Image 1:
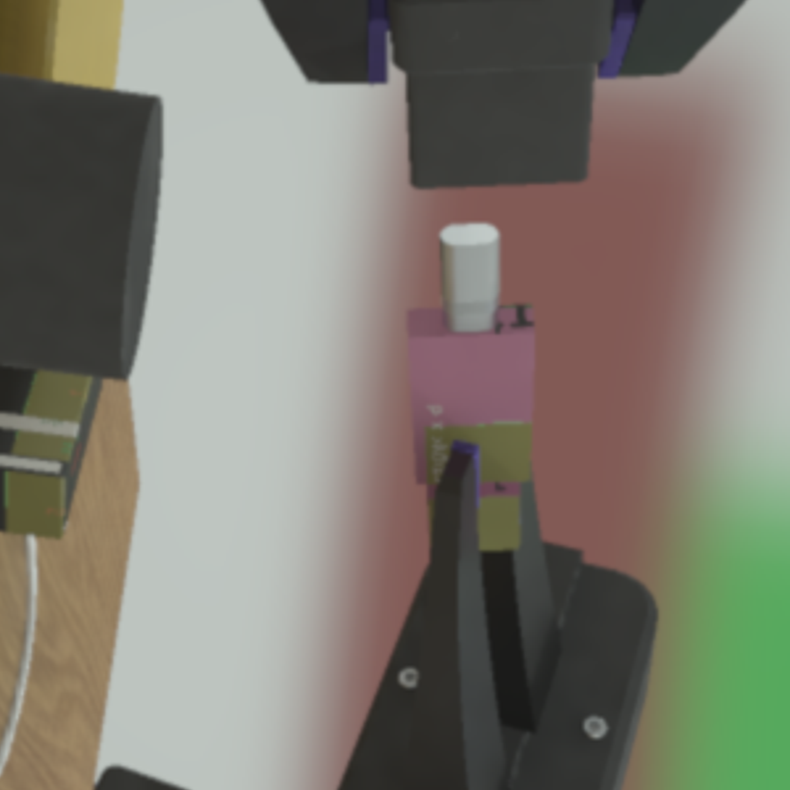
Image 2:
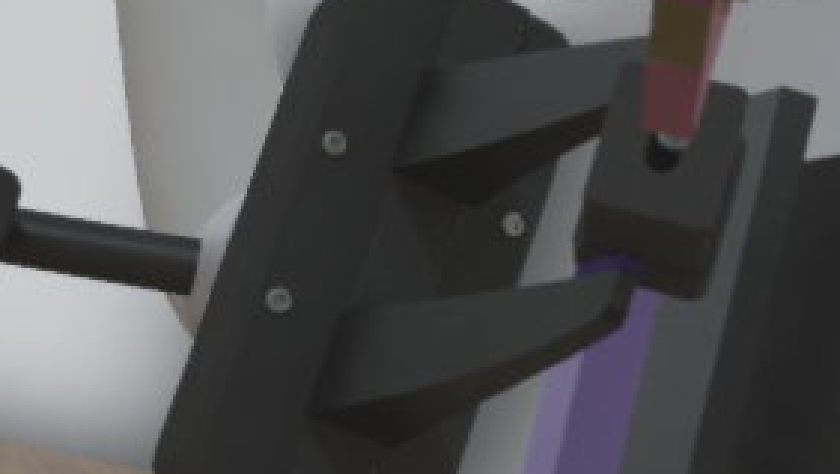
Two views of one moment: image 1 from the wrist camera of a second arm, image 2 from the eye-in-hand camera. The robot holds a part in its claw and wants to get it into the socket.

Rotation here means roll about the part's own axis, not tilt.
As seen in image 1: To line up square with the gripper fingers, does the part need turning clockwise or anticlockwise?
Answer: clockwise
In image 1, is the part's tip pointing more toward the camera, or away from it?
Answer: toward
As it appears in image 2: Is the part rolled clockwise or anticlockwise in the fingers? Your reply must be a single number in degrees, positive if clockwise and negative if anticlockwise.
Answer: 19
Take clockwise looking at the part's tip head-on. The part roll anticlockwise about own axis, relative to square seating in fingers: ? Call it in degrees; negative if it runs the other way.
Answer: 19
